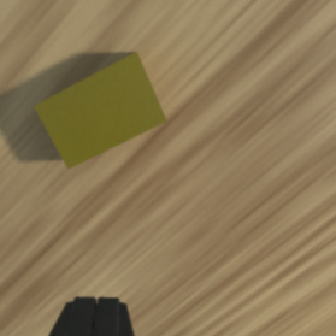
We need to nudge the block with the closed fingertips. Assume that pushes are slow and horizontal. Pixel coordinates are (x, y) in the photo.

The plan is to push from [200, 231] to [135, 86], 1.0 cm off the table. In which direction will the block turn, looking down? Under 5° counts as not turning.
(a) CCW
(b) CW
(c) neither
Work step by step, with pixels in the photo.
In the photo, it goes mostly up.
The center of mass is at [102, 110].
The push's line passes right of the center of mass.
Pushing up, right of the center of mass, turns it counterclockwise.
Answer: a
